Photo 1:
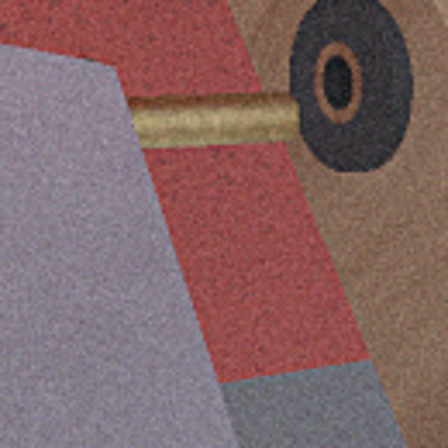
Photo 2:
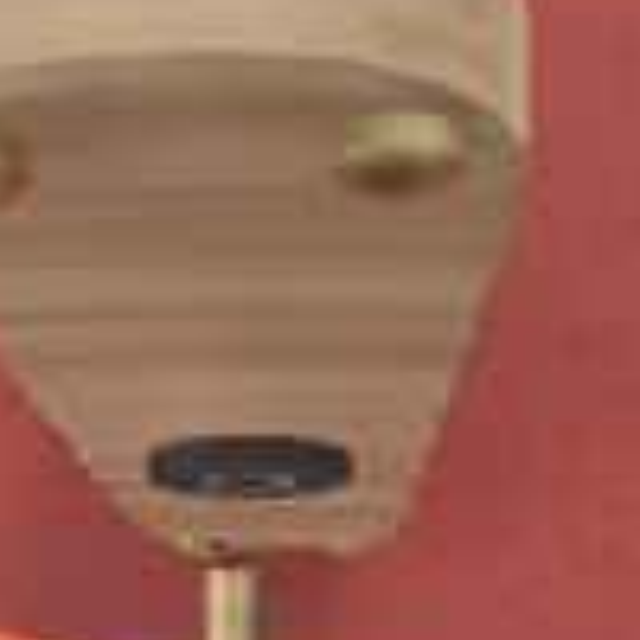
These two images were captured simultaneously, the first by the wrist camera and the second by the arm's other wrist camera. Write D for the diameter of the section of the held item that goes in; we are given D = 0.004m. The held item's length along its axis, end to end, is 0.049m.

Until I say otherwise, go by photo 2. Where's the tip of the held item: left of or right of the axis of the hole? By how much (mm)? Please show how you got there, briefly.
Tip at [231, 563], hole at [249, 481]
Gap along the axis ≈ 6.5 mm
Pushed straight in, it lands at [232, 472]
Its miss has a component of 16.5 px left
Scale that way ≈ 13.88 px/mm
Offset = 16.5 / 13.88 = 1.2 mm
So: Left, 1.2 mm
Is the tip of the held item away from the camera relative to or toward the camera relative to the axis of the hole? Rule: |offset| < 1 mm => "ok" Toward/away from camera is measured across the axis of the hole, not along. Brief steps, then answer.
Photo 2: tip at [231, 563], hole at [249, 481]
Photo 1: tip at [291, 116], hole at [338, 82]
Let g be the gap along the axis, d the offset away from photo 2's camera, and s the offset to the right in photo 2
s ≈ -1.2 mm
In photo 2 it looks 5.8 mm out along the axis: 0.98 g + 0.18 d = 5.8
In photo 1 it looks 2.6 mm across the axis (down is positive): -0.87 d + 0.5 s = 2.6
Solving: g = 6.6 mm, d = -3.7 mm
So: Toward
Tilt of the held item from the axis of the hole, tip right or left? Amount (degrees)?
0 degrees
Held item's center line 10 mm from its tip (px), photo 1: [180, 120]
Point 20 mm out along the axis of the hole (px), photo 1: [123, 89]
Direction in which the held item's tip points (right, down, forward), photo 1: [0.93, 0.01, 0.37]
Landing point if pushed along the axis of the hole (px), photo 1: [359, 113]
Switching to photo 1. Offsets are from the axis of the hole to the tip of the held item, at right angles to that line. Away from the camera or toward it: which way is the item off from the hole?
toward
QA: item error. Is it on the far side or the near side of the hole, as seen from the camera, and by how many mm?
Near side, 2.8 mm
